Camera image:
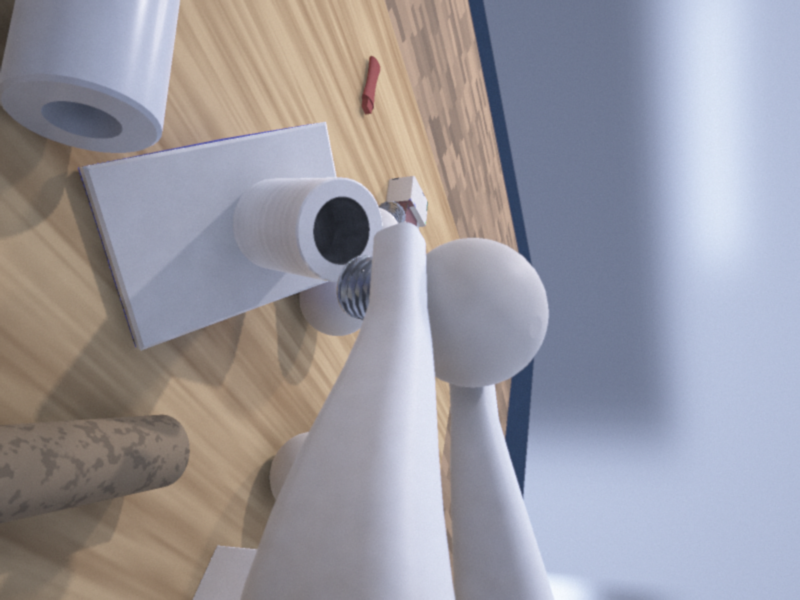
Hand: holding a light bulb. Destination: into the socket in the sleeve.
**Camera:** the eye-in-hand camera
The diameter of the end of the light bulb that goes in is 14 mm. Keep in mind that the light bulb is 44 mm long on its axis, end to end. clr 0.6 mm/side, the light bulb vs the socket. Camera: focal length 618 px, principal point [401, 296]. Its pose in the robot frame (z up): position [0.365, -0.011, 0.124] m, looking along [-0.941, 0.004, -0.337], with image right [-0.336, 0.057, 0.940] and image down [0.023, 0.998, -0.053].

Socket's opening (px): [342, 230]
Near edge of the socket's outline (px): [313, 225]
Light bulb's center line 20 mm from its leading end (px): [429, 302]
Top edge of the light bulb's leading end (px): [364, 255]
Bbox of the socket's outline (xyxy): [313, 196, 369, 264]
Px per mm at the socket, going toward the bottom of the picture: 4.5
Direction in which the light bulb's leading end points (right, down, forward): [-0.72, -0.17, 0.68]
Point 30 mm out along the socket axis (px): [434, 239]
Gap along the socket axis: 7 mm
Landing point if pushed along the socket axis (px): [340, 282]
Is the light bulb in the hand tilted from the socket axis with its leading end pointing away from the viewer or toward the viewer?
Toward
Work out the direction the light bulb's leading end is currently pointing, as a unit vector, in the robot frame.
[-0.40, -0.20, -0.89]
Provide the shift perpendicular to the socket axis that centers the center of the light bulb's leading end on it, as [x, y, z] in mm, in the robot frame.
[0.9, -11.3, 1.7]
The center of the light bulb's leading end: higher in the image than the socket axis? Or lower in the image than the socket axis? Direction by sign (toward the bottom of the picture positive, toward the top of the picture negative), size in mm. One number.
11
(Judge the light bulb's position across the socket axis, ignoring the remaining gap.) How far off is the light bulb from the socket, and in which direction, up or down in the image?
11 mm down
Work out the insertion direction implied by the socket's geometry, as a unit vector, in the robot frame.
[-0.50, -0.17, -0.85]
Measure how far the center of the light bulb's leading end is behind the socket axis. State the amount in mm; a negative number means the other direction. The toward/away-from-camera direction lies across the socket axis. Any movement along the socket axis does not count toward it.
1
